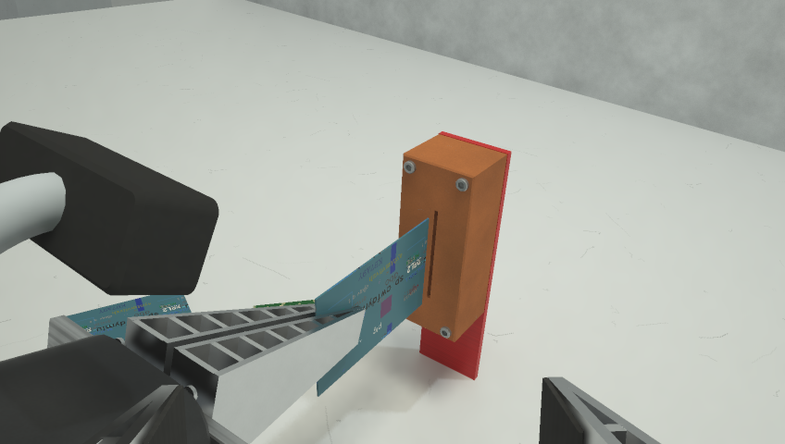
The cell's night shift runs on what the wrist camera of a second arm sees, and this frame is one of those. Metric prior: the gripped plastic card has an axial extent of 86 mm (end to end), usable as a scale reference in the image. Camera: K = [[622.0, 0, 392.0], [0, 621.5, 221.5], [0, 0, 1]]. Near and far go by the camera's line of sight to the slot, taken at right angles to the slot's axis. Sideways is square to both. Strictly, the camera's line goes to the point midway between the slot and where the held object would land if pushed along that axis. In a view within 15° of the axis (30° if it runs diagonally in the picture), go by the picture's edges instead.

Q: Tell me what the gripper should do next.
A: It's lined up and straight, so push it straight in.
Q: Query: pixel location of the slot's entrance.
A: (432, 256)
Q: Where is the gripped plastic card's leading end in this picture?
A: (424, 262)
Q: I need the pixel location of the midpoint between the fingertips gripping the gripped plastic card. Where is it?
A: (353, 322)
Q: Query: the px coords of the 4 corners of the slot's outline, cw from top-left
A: (434, 211), (437, 212), (429, 297), (427, 296)
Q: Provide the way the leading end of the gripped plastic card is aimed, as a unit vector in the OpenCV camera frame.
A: [0.57, -0.39, 0.72]
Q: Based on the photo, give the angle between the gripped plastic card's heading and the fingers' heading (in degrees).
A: 17
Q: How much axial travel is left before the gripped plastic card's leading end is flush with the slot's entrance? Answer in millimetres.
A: 7.7 mm
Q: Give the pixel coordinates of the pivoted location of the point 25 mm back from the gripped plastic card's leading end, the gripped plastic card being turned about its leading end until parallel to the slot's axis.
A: (397, 284)
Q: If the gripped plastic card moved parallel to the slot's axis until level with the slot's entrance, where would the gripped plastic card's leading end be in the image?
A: (432, 256)
